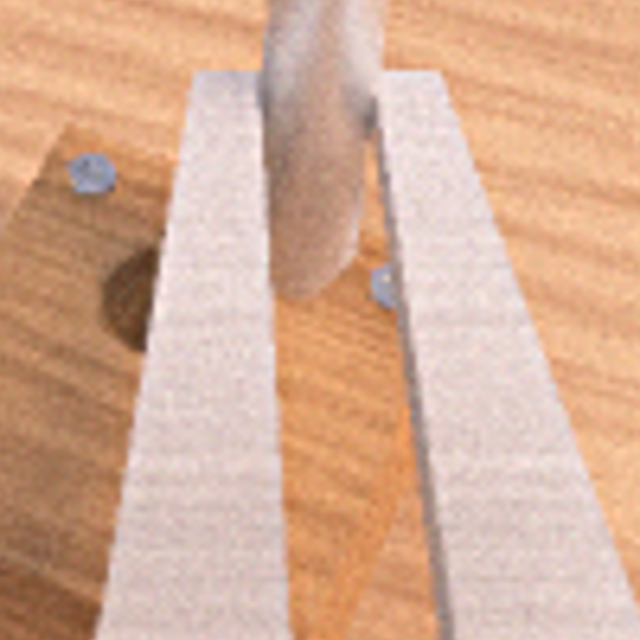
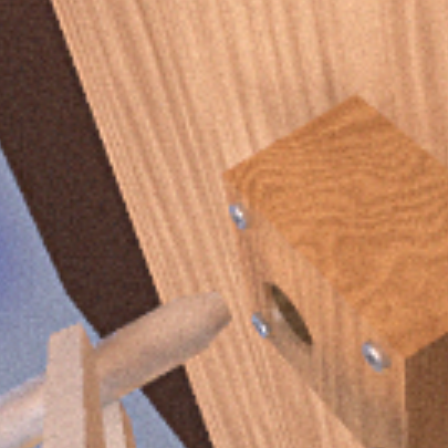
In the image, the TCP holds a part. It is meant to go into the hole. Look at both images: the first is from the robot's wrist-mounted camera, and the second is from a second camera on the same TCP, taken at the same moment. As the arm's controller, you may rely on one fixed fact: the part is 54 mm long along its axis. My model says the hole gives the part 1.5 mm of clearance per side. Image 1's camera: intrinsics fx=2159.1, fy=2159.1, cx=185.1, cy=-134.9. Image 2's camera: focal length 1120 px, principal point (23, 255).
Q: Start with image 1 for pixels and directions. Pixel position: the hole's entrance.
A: (168, 294)
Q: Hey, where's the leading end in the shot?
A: (298, 275)
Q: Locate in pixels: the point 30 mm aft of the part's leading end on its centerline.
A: (319, 69)
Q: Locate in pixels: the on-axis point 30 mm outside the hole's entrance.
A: (166, 111)
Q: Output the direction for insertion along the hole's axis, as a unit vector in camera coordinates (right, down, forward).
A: [0.00, 0.68, 0.73]
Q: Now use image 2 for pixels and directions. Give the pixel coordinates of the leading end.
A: (223, 305)
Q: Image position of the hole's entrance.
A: (288, 317)
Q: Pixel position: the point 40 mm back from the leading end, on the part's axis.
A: (12, 423)
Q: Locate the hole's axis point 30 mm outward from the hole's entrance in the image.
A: (143, 406)
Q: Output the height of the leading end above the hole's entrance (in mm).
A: 11.3 mm
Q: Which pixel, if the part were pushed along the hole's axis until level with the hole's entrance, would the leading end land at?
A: (279, 271)
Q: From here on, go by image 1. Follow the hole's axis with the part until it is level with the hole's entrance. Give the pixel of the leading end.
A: (294, 338)
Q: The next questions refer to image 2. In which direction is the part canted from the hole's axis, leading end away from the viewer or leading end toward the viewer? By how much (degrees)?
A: toward, 1.0°
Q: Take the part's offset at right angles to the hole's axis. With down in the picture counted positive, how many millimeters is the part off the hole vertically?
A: -7.5 mm
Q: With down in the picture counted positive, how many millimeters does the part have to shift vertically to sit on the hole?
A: 7.5 mm
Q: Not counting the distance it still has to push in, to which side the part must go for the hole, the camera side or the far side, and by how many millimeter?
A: To the far side, 11.0 mm.
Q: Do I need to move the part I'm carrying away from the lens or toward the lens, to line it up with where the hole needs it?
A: I need to move it away from the lens.
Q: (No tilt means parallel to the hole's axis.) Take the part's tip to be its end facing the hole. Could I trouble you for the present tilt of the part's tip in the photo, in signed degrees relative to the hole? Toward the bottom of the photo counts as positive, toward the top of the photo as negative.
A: +2.2°
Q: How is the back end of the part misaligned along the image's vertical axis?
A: Tilted up
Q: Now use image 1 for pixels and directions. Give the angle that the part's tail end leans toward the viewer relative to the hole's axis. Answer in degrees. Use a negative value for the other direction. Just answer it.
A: -2.0
